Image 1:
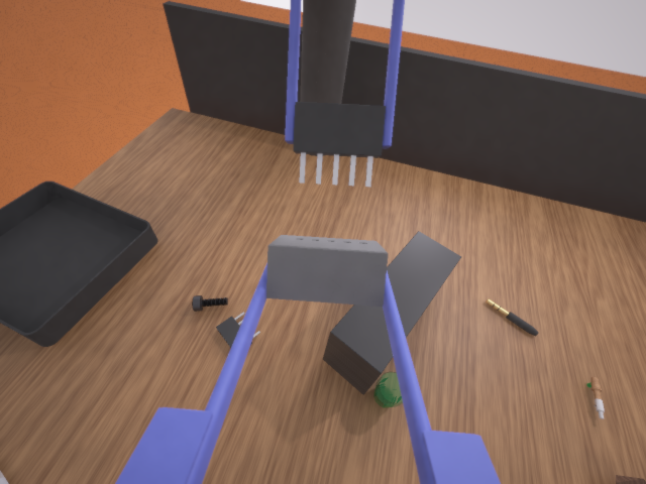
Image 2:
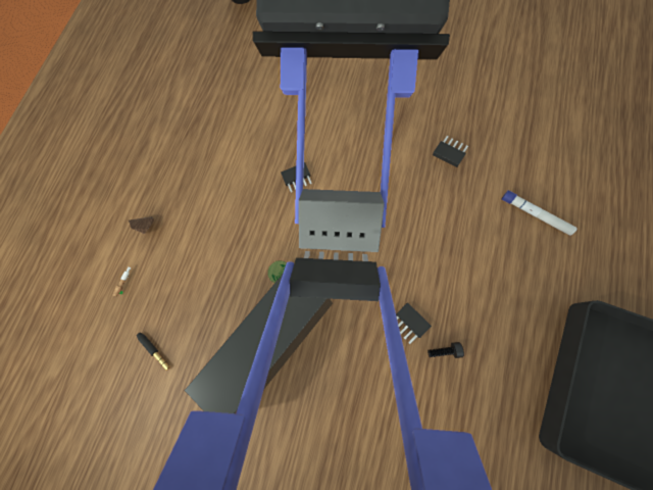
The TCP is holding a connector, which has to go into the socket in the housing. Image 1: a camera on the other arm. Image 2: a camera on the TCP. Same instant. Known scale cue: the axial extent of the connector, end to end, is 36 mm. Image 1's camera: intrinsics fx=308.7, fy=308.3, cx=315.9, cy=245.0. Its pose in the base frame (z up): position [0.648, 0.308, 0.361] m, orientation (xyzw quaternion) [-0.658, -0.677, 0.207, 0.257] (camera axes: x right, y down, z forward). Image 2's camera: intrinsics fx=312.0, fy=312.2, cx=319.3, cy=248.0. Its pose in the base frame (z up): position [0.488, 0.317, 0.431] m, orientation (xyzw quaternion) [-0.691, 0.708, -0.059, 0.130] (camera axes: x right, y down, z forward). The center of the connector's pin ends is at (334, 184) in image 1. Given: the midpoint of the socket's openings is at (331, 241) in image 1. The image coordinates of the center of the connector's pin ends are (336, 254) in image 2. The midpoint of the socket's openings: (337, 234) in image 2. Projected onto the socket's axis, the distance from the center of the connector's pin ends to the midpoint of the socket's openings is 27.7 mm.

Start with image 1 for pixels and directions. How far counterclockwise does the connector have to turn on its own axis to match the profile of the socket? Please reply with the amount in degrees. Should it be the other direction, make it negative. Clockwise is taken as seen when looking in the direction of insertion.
0
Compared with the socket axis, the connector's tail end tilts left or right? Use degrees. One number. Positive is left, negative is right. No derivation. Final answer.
0
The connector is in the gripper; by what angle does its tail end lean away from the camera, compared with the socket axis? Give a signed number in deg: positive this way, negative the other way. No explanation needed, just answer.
0
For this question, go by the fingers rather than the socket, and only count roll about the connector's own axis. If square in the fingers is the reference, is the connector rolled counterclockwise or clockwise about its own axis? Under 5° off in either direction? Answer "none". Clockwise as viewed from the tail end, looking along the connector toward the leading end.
none
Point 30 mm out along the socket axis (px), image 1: (335, 180)
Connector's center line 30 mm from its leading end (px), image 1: (339, 119)
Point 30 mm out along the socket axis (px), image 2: (336, 256)
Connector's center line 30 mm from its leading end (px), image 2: (334, 283)
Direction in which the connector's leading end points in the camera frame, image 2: [0.07, -0.45, 0.89]
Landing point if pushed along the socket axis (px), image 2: (337, 234)
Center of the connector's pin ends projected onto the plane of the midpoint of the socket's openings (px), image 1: (331, 241)
